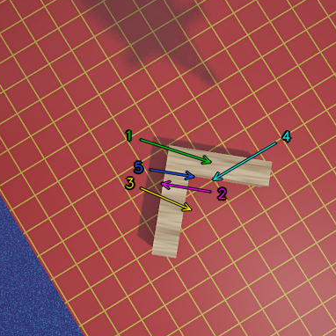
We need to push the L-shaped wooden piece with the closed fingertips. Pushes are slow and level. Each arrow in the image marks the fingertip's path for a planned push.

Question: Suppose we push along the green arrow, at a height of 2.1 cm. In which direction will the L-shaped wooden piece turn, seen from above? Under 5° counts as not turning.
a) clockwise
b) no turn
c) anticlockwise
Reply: a
